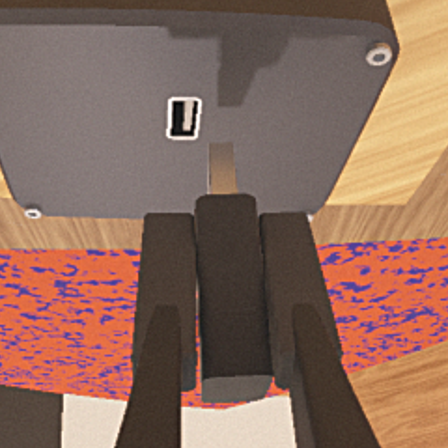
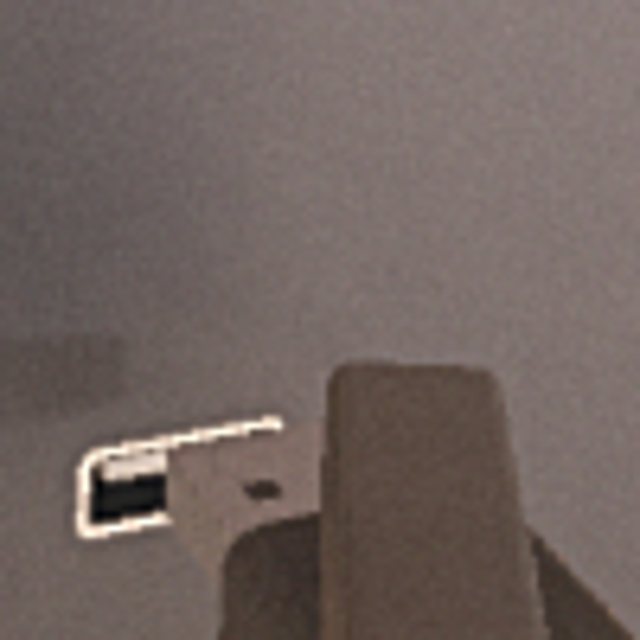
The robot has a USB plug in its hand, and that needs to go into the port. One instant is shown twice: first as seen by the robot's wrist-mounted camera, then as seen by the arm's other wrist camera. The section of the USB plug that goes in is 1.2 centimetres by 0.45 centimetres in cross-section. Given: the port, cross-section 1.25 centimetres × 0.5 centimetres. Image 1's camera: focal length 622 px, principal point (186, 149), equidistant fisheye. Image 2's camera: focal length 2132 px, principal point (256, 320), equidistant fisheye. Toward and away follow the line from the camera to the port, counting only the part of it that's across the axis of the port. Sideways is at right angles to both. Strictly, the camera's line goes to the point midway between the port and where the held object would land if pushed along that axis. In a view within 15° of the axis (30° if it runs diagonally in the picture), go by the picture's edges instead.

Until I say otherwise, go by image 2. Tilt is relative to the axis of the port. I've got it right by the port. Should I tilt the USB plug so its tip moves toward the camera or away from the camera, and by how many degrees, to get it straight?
Tip toward the camera, 4°
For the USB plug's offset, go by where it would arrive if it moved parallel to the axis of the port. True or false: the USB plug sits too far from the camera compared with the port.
False
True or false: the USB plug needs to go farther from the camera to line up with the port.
True
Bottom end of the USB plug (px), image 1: (219, 161)
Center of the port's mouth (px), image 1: (183, 119)
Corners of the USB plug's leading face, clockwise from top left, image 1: (208, 141), (233, 141), (229, 179), (206, 179)
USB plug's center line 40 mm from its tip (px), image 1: (234, 370)
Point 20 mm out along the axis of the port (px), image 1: (184, 211)
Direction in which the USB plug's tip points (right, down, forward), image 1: [-0.03, -0.80, 0.61]
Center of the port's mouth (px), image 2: (181, 476)
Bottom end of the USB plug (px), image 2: (264, 463)
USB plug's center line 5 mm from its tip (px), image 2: (301, 510)
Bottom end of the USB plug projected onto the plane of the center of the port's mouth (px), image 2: (190, 382)
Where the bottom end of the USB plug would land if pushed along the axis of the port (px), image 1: (217, 119)
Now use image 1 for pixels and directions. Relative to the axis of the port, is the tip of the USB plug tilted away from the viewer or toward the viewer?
Away
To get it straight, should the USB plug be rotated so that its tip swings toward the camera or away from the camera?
Toward the camera
